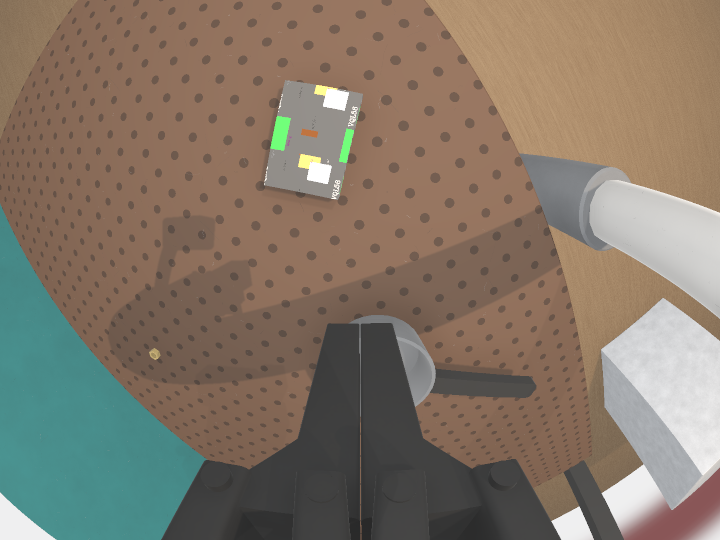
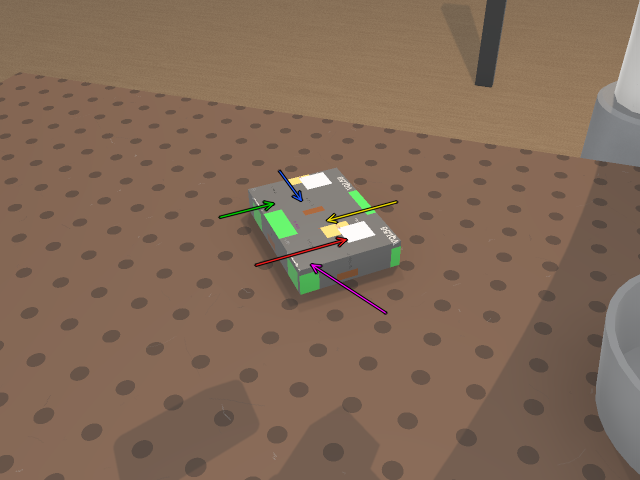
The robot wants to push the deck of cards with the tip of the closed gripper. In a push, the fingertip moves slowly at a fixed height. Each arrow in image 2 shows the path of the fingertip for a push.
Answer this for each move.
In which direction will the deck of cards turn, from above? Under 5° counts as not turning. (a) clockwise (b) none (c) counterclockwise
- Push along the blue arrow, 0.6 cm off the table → b
